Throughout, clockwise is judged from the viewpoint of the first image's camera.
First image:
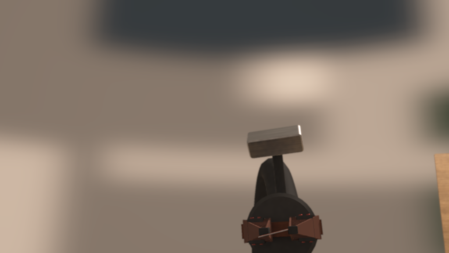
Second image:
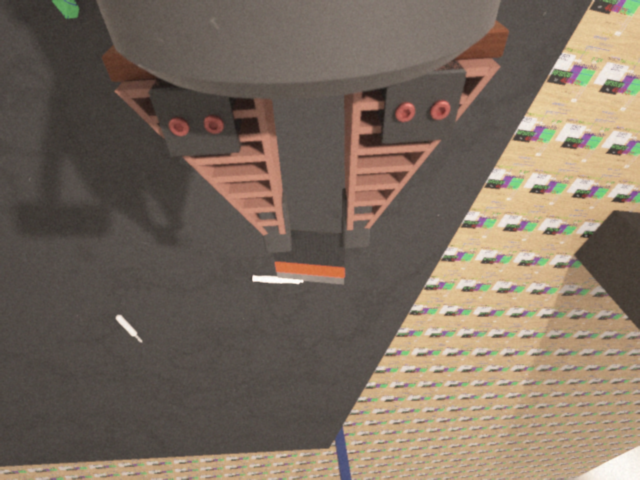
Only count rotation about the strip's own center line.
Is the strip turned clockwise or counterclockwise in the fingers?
Counterclockwise
